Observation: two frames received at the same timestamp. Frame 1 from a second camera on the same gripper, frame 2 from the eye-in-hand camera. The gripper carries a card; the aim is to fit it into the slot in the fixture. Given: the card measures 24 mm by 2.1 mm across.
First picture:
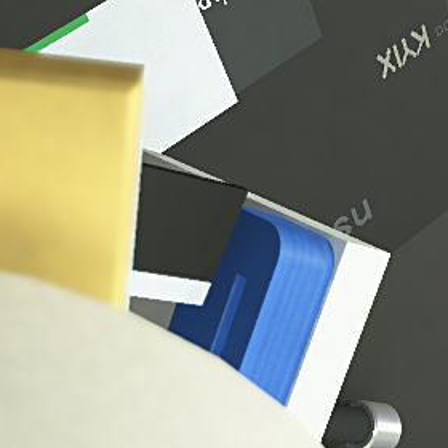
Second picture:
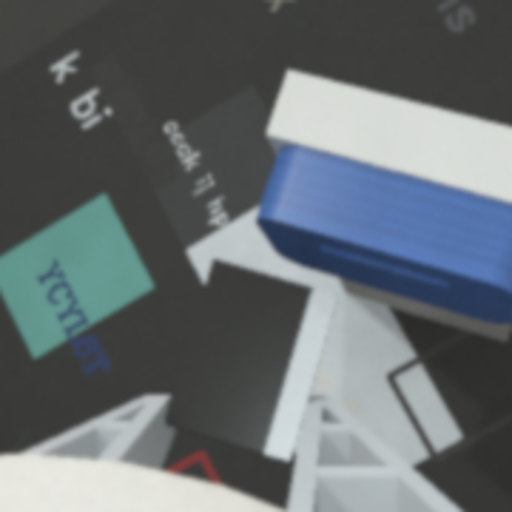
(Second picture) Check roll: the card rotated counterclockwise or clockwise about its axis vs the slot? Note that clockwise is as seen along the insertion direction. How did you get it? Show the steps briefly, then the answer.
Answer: Across its leading end, its midline runs from (214, 259) to (338, 295)
Matched to the slot, that would run from (216, 262) to (337, 293)
So it's rolled about 9° clockwise
Final answer: Clockwise

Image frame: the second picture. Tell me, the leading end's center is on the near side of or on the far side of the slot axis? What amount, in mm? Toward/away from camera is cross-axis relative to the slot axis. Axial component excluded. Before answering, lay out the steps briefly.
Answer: The second picture: leading end at (276, 277), slot at (383, 266)
The first picture: leading end at (222, 247), slot at (221, 336)
Let g be the gap along the axis, d the offset away from the second picture's camera, and s the offset to the right in the second picture
s ≈ -18.0 mm
In the second picture it looks 8.3 mm out along the axis: 0.97 g + 0.26 d + 0.02 s = 8.3
In the first picture it looks -16.4 mm across the axis (down is positive): -0.51 d + 0.86 s = -16.4
Solving: g = 8.4 mm, d = 1.8 mm
Final answer: 1.8 mm to the far side

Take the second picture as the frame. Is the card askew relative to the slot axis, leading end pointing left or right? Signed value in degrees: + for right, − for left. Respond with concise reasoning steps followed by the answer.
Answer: Leading end at (276, 277)
30 mm back along its center line: (230, 432)
If it were straight, that would be at (223, 430)
The difference has a component of 6.8 px right
At about 5.48 px/mm, that's 6.8 / 5.48 = 1.2 mm
Its rear end leans asin(1.2 / 30) = 2° that way, so its leading end points left
Final answer: -2

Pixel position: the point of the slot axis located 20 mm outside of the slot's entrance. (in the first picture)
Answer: (134, 321)

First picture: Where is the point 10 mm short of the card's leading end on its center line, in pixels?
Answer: (178, 238)

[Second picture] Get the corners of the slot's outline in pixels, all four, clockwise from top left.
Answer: (319, 245), (447, 282), (447, 287), (322, 250)

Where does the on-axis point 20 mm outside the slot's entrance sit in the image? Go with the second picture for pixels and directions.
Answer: (348, 367)

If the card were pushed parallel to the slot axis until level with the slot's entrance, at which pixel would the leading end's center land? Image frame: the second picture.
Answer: (290, 234)

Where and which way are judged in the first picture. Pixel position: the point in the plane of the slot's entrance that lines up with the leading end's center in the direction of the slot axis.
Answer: (257, 255)

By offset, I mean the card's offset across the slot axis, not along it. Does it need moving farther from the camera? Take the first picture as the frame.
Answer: Yes.

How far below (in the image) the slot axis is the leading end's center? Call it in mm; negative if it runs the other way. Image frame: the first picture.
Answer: -16.9

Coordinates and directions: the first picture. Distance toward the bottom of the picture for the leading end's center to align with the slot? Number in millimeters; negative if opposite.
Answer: 16.9
